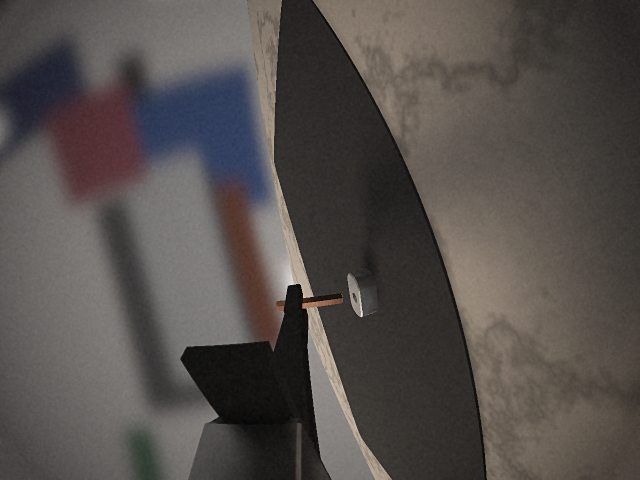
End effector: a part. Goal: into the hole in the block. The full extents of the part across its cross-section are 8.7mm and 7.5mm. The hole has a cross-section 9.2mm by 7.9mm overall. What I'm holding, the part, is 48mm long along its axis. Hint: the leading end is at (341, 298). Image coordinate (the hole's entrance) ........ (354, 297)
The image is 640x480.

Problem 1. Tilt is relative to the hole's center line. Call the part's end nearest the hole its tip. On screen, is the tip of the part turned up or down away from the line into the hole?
down
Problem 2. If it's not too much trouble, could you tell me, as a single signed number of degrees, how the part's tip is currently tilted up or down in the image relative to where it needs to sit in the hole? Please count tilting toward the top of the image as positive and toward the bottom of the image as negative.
-10°
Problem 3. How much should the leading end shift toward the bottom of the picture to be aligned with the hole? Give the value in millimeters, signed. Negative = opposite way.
3.0
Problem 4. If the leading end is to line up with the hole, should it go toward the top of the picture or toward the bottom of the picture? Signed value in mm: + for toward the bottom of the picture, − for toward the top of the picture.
3.0
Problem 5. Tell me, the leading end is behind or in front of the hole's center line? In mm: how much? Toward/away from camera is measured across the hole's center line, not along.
Can't tell exactly from this view: somewhere between 4.0 mm in front and 8.0 mm behind. I'd look again from closer, or from another side.
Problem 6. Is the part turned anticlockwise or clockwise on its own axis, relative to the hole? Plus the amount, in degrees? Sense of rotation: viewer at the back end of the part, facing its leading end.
Unclear from this view: probably between 13° clockwise and 28° anticlockwise. I'd look again from closer, or from another side.
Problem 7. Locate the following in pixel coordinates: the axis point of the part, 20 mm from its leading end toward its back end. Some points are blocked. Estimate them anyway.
(315, 301)
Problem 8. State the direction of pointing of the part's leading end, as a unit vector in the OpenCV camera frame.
[0.97, -0.08, 0.24]
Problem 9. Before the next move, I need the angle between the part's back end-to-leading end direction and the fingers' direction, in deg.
77
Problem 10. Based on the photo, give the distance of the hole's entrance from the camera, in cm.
20.6 cm
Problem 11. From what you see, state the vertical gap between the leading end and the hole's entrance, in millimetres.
10.5
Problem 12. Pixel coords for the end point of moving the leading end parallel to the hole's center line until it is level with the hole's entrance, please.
(354, 293)
